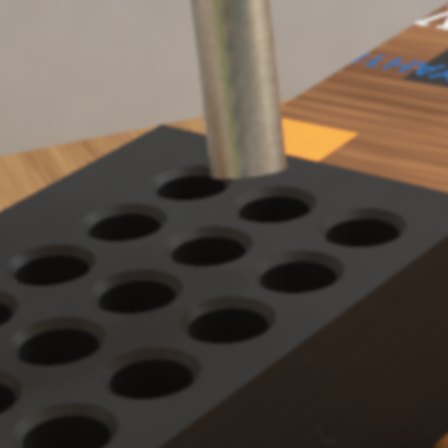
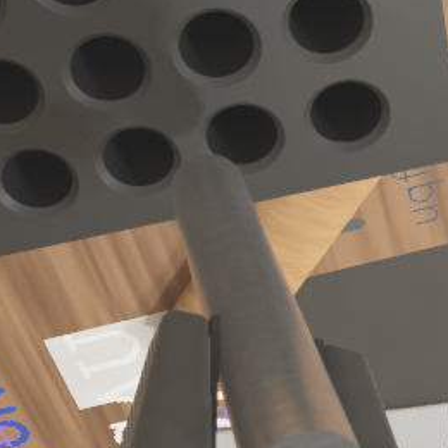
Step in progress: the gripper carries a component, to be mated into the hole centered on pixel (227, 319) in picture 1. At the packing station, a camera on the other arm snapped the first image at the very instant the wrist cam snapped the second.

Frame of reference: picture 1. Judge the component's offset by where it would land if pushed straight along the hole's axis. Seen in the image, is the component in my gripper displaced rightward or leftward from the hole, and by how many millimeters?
Rightward, 5 mm
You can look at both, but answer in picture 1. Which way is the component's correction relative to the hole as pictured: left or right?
Left
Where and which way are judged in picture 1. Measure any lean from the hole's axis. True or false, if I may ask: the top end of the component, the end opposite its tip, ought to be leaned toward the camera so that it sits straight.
True
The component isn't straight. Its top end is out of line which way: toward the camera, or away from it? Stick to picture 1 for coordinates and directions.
away
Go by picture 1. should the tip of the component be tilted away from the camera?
yes
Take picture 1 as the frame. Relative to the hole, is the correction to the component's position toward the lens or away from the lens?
Toward the lens
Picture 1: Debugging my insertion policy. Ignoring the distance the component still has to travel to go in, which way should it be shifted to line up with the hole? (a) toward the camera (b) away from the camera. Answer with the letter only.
a
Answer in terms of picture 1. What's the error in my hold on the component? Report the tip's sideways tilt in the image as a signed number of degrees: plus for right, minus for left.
2°
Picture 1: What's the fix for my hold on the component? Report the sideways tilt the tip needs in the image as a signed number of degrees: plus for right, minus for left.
-2°
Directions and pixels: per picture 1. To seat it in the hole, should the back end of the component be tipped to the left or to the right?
right
